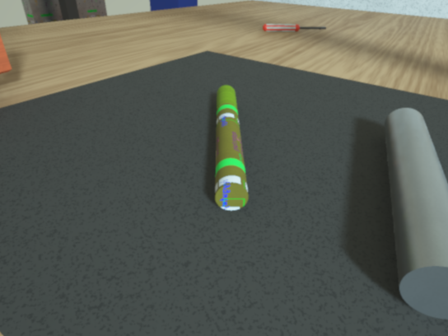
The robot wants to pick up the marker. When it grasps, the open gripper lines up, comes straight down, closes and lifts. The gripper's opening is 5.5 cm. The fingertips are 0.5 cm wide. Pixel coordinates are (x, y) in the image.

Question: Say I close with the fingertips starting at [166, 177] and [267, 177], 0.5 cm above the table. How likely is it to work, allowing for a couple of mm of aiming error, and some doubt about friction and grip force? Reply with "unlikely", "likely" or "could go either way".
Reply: likely
